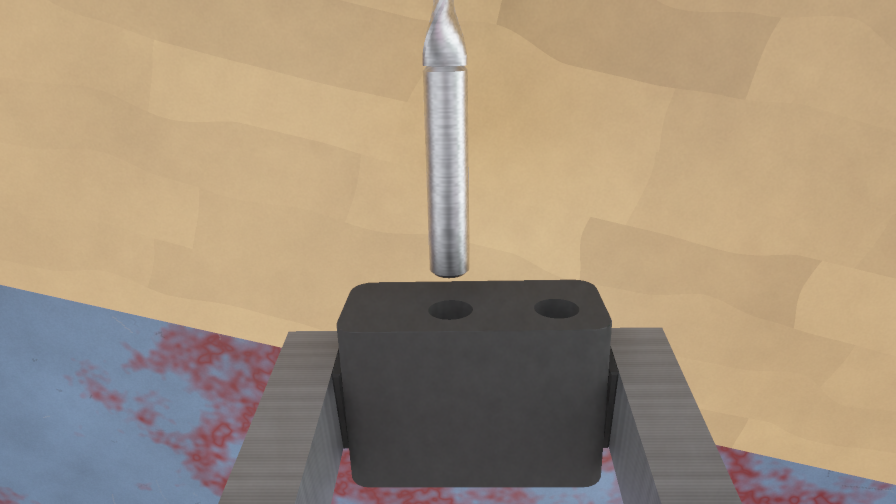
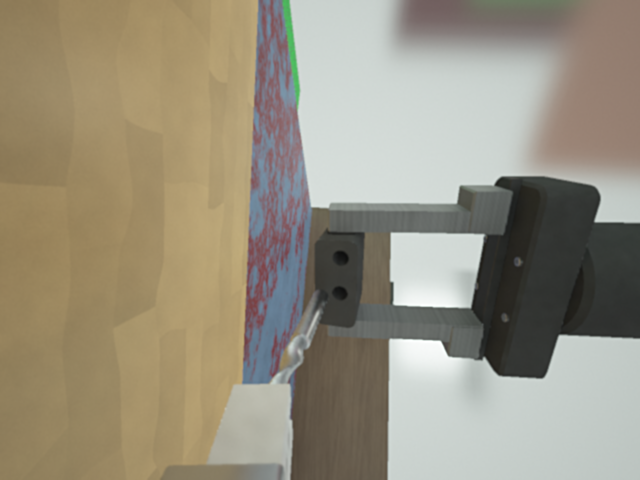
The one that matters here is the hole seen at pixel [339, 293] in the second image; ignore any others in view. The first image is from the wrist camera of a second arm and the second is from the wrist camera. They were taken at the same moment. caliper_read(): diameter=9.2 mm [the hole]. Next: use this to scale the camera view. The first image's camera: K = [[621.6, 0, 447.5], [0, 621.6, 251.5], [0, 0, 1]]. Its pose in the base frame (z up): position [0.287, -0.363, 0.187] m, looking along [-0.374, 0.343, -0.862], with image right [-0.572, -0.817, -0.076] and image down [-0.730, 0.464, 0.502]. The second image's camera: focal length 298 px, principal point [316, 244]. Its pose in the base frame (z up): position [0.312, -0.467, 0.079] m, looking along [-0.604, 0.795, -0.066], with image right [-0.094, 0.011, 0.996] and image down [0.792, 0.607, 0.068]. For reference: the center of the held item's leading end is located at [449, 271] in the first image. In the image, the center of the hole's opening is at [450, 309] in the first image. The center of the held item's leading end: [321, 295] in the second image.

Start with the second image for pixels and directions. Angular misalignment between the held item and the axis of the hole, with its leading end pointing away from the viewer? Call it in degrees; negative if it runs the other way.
1

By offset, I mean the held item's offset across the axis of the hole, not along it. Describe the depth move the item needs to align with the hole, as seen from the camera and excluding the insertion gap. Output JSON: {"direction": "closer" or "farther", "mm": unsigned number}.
{"direction": "closer", "mm": 4}

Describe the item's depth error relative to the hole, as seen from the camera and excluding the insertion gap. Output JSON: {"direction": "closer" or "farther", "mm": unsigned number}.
{"direction": "farther", "mm": 4}
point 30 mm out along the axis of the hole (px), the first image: [446, 165]
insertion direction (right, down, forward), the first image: [0.03, 0.94, 0.35]
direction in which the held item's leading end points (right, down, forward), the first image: [0.02, 0.93, 0.36]
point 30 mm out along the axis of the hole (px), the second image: [328, 323]
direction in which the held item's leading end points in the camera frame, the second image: [0.24, -0.32, 0.92]
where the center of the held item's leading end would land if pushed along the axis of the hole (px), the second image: [323, 291]
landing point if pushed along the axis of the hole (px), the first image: [450, 290]
